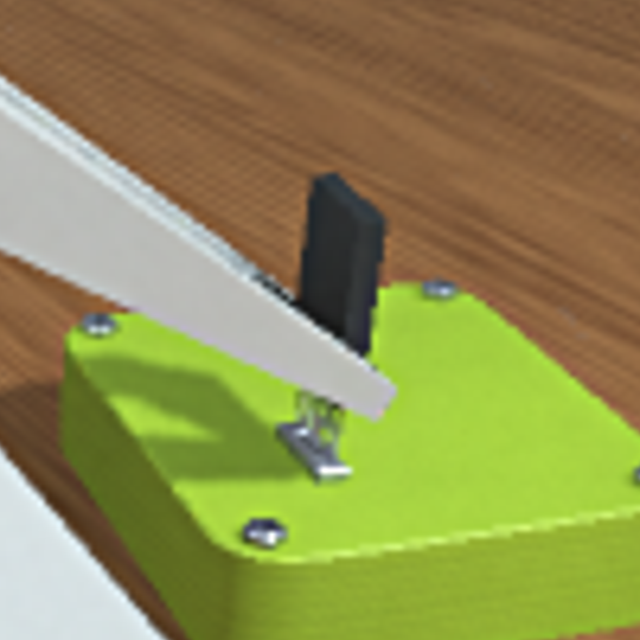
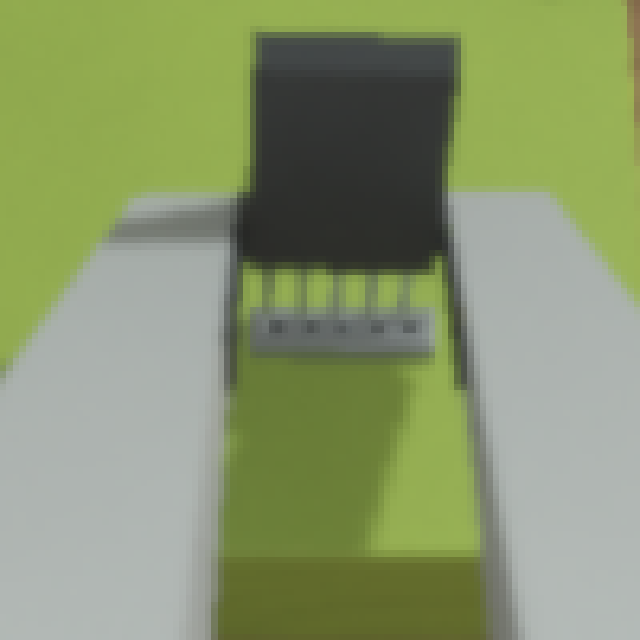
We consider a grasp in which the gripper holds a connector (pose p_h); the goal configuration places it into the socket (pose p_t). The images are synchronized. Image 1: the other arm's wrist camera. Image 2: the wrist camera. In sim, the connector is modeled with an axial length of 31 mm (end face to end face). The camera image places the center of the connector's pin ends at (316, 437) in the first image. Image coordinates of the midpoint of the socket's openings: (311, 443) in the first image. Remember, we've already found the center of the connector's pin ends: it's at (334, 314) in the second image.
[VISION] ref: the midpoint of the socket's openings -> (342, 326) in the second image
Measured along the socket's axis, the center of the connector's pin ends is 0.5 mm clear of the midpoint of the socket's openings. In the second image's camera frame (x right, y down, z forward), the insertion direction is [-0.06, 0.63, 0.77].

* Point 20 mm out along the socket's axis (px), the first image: (323, 286)
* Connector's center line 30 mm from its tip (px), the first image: (348, 202)
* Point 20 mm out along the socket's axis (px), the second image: (340, 174)
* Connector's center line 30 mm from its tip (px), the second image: (356, 59)
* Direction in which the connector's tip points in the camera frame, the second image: [-0.11, 0.66, 0.74]
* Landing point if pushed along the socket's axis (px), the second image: (334, 317)
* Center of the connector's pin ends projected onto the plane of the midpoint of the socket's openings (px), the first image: (315, 441)

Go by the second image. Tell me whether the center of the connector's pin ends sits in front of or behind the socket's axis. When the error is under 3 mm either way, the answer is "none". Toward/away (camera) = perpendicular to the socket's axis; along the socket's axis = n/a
none

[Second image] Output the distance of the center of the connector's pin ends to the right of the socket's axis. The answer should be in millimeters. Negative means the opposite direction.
-0.6

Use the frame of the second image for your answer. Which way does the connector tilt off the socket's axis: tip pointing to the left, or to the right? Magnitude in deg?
Left, 3 degrees

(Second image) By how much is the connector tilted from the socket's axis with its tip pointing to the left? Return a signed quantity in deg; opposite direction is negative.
+3

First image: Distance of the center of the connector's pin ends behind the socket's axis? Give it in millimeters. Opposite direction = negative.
+0.8
